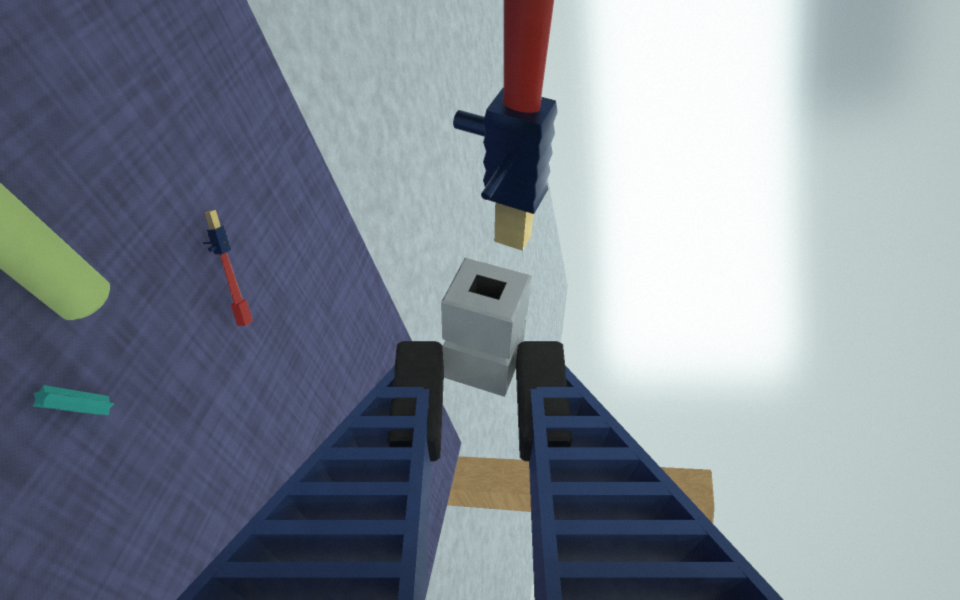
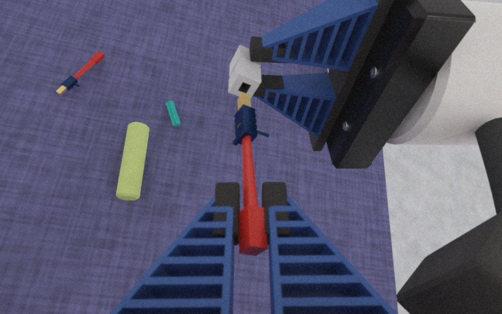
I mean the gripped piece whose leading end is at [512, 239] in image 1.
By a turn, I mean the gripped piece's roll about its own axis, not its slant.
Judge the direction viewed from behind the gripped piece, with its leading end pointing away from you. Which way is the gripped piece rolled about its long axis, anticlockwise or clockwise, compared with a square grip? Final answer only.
clockwise
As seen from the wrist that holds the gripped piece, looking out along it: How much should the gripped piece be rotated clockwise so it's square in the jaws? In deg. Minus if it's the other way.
-31.0
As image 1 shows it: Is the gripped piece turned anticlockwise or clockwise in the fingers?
clockwise
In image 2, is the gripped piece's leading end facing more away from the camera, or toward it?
away
